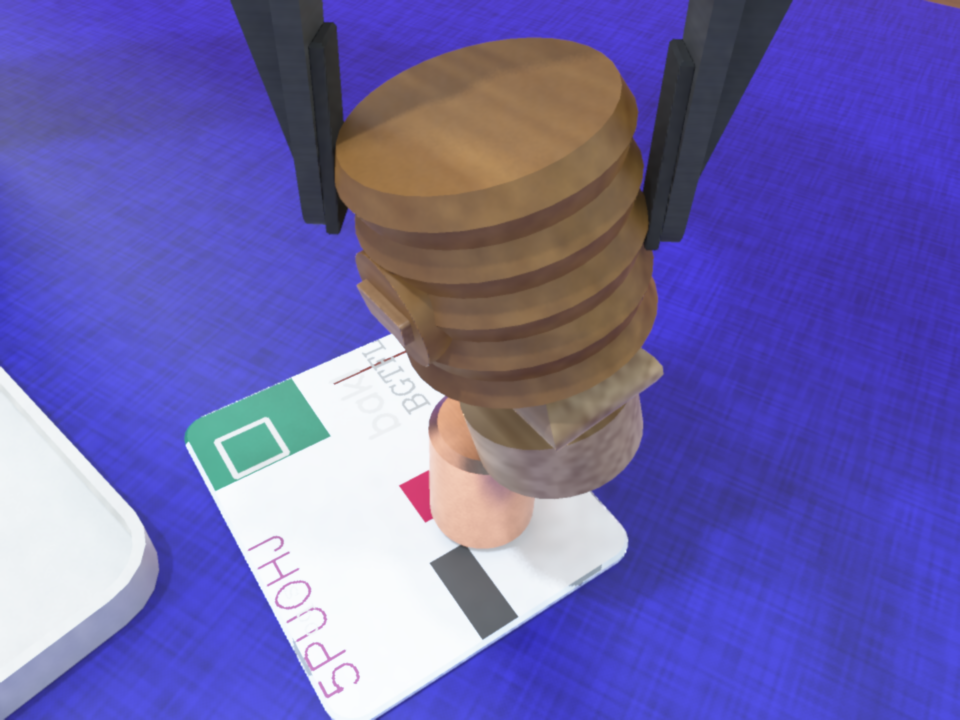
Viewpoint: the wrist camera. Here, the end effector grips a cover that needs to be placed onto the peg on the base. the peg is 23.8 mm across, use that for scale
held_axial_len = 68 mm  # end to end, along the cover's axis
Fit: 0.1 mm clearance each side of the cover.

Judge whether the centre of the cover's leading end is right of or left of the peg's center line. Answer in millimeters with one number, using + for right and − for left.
14.1
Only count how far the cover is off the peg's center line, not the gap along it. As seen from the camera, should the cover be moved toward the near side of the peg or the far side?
far
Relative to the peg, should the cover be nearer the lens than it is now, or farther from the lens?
Farther
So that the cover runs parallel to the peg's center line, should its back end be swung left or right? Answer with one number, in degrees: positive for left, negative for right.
-15.1
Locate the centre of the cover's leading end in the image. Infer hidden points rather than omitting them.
[558, 429]
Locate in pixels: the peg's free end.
[486, 420]
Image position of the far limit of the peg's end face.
[492, 384]
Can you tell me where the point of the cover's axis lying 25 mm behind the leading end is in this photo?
[534, 336]
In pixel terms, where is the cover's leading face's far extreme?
[562, 368]
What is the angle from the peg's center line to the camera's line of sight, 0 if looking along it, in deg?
38.5
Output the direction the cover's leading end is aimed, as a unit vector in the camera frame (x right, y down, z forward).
[0.23, 0.68, 0.69]
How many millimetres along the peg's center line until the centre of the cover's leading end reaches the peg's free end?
7.6 mm
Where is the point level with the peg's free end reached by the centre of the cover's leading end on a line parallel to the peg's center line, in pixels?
[554, 453]
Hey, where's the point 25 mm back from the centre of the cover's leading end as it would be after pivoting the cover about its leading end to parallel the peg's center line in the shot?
[573, 337]
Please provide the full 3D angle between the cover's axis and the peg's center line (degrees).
15.1
